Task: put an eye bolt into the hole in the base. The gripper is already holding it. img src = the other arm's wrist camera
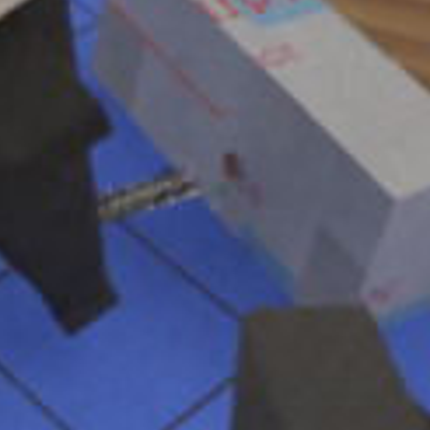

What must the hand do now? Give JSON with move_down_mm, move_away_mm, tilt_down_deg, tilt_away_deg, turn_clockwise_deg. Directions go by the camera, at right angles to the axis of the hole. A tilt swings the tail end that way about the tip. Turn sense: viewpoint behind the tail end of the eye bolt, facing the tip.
{"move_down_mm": 0.1, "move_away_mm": -1.3, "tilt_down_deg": 2, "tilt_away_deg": 4, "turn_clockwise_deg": 0}
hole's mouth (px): (233, 166)
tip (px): (189, 181)
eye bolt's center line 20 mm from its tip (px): (104, 208)
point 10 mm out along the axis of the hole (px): (191, 181)
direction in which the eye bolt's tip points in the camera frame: [0.85, -0.20, 0.49]
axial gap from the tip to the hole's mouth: 9.7 mm
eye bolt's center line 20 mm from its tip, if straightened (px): (102, 212)
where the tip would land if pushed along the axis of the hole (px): (229, 167)
